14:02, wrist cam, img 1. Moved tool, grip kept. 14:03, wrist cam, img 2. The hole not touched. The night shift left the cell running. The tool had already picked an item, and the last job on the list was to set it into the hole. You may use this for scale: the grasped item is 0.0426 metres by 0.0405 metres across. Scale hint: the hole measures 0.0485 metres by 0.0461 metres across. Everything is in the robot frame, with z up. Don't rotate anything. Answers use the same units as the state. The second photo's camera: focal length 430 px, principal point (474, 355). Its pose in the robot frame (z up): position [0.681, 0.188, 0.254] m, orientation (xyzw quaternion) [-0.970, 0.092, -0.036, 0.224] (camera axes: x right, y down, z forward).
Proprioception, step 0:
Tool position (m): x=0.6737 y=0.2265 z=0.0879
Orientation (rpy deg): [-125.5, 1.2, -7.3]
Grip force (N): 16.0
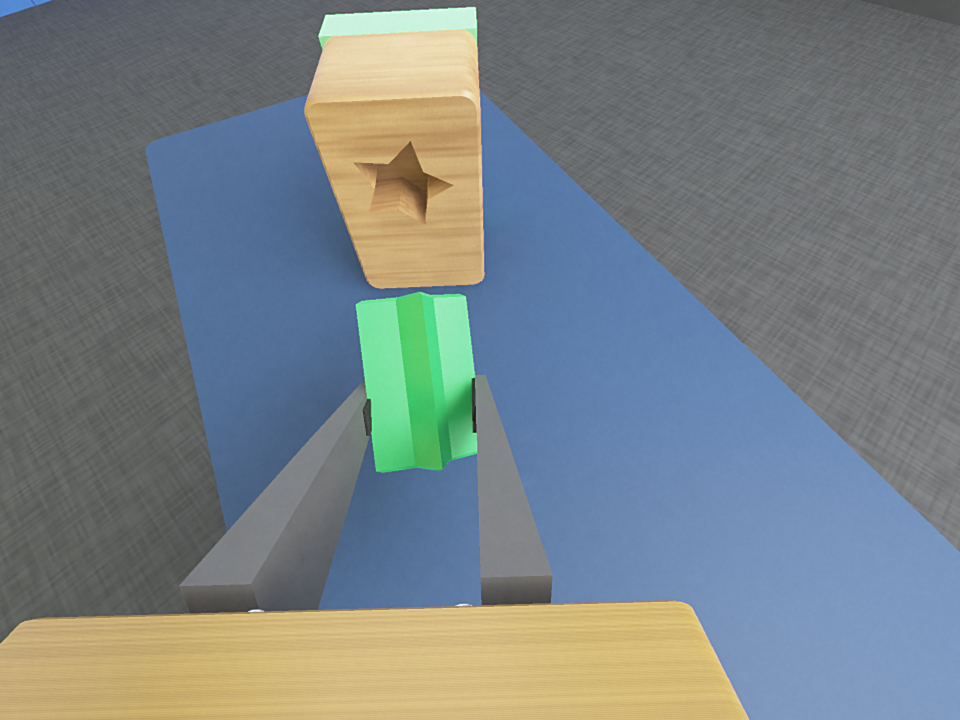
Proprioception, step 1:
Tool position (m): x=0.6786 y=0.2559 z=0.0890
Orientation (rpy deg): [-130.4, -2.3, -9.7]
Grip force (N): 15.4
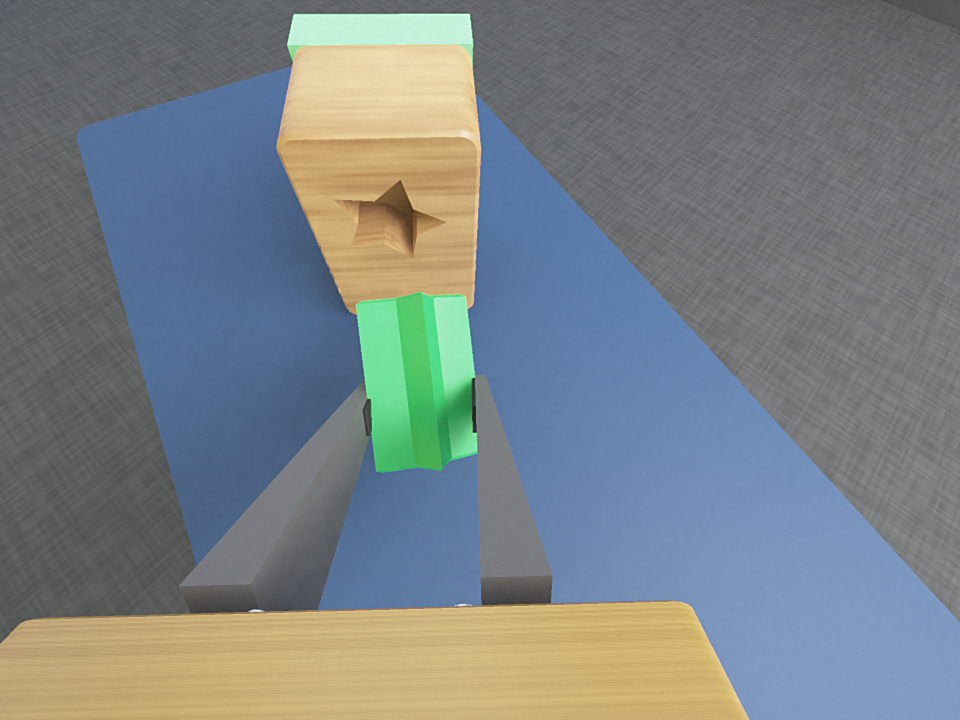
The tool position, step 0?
x=0.6737 y=0.2265 z=0.0879
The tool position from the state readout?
x=0.6786 y=0.2559 z=0.0890
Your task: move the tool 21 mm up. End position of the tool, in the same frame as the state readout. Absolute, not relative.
x=0.6786 y=0.2559 z=0.1100
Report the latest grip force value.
15.4 N
